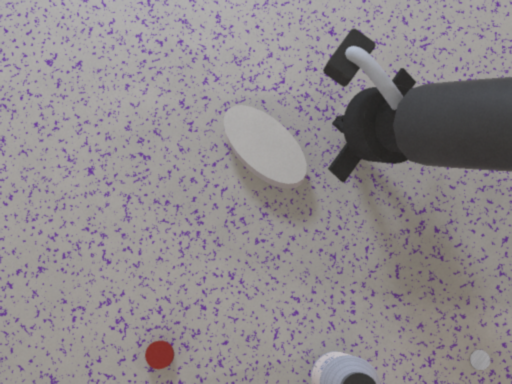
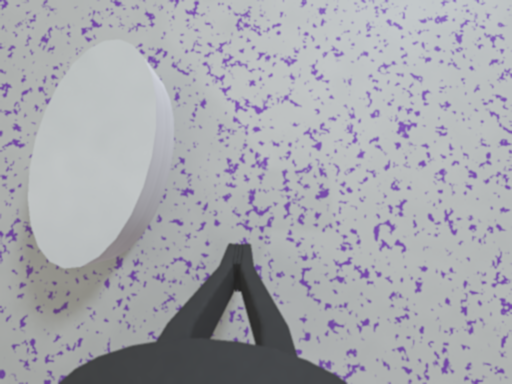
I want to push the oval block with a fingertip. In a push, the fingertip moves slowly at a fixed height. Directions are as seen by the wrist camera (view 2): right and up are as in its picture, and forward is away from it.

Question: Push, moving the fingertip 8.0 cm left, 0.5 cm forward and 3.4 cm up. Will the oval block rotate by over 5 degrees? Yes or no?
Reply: Yes

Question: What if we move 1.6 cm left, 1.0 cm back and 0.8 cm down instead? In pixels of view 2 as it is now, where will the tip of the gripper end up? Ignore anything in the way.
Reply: (203, 280)

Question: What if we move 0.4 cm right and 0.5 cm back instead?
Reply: (247, 260)
